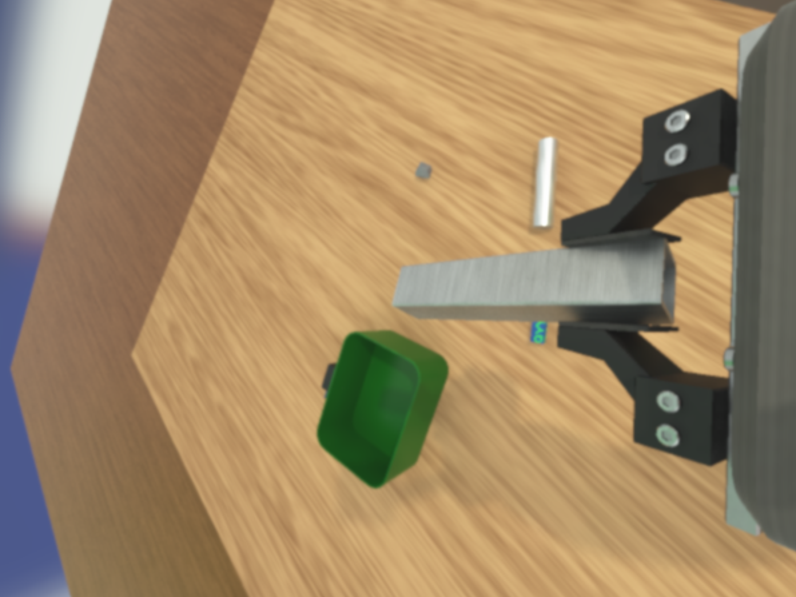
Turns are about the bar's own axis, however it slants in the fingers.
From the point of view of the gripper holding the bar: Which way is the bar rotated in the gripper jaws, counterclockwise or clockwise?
Clockwise
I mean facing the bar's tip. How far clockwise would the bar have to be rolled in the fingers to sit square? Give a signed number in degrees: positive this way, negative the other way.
19
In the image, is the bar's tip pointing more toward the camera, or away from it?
Away
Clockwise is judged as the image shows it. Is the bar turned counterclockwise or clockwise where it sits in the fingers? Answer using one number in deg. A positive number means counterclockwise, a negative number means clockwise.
-19
